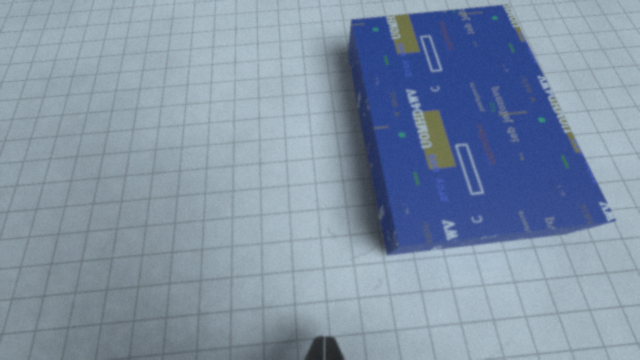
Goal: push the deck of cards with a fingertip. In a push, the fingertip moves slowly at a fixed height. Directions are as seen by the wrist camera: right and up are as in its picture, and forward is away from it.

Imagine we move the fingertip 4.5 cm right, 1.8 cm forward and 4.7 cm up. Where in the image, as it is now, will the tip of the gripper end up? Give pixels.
(446, 184)

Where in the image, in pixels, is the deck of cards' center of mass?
(452, 119)

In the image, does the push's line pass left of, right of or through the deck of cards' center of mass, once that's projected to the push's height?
Right of it

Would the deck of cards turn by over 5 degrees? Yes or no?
Yes
